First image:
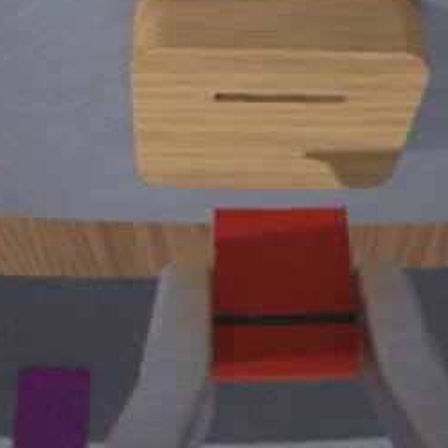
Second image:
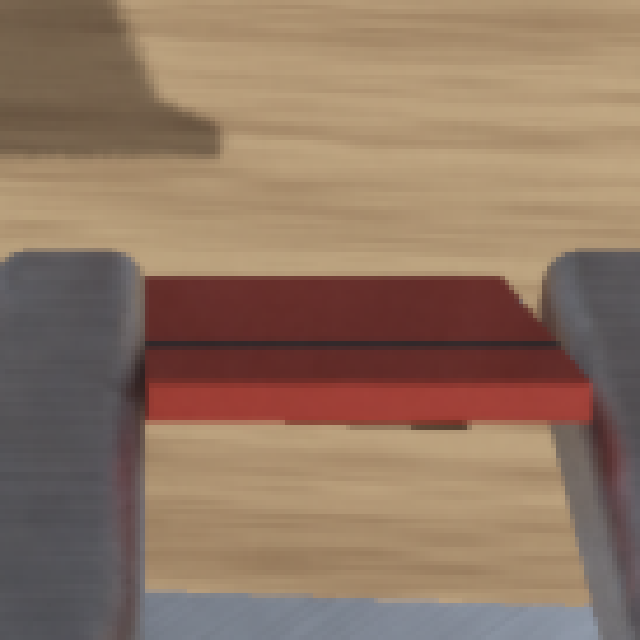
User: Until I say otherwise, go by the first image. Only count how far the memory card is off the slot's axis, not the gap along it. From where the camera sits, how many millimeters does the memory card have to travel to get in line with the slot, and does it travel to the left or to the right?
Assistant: 1.3 mm, to the right

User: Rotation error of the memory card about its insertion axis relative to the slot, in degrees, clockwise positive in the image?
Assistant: -2

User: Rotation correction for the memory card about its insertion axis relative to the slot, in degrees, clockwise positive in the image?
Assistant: +2

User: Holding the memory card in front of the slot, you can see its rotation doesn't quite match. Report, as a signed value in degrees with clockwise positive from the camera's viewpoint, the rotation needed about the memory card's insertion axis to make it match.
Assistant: +2 degrees

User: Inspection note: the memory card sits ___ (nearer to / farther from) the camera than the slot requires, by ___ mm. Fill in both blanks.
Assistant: Farther from, 11.2 mm

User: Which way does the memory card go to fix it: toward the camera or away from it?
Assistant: Toward the camera, 11.2 mm.
